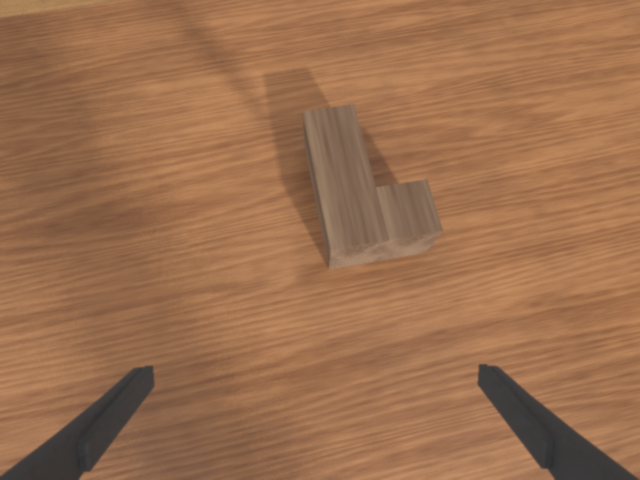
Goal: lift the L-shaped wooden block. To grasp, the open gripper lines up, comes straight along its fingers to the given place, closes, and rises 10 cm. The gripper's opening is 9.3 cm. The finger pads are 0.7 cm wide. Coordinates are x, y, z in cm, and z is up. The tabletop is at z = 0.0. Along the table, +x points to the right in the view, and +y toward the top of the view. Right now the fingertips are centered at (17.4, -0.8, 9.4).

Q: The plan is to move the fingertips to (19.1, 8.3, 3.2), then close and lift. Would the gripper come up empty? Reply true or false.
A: false

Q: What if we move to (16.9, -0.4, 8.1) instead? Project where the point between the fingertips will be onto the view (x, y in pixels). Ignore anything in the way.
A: (301, 364)

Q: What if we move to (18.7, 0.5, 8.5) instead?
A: (357, 332)

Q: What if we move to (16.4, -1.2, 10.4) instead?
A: (280, 390)

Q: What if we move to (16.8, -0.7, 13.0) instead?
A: (291, 363)

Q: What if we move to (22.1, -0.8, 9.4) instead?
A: (479, 374)

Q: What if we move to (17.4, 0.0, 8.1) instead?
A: (316, 350)

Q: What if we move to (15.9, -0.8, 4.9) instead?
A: (279, 380)

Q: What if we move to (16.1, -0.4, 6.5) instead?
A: (281, 365)
